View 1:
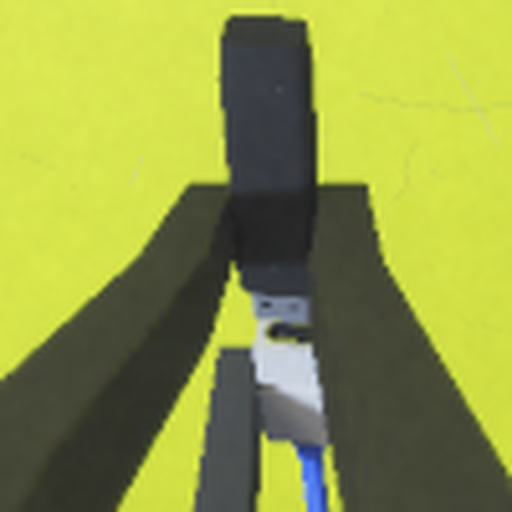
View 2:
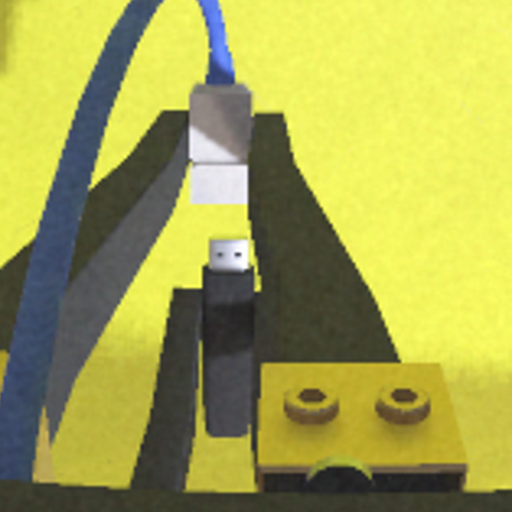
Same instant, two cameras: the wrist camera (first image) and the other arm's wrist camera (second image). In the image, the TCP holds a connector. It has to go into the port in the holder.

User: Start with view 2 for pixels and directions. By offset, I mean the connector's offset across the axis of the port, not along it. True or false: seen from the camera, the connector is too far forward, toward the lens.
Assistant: True
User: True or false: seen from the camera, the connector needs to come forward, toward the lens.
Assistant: False
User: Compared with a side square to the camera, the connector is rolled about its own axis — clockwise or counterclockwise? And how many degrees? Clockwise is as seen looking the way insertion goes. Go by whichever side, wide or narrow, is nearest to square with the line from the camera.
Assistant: Hard to tell from this view: somewhere between 25 degrees clockwise and 12 degrees counterclockwise. A closer look or another angle would help.
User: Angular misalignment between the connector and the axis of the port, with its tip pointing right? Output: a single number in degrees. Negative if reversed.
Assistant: 1
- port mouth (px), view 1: [299, 333]
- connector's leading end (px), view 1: [282, 315]
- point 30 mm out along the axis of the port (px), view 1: [284, 180]
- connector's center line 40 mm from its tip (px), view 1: [267, 84]
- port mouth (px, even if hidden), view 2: [221, 198]
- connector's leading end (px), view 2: [229, 237]
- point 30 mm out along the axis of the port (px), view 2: [223, 329]
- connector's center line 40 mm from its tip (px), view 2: [227, 401]
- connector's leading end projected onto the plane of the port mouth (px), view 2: [228, 203]
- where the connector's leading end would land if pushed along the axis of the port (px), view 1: [286, 349]
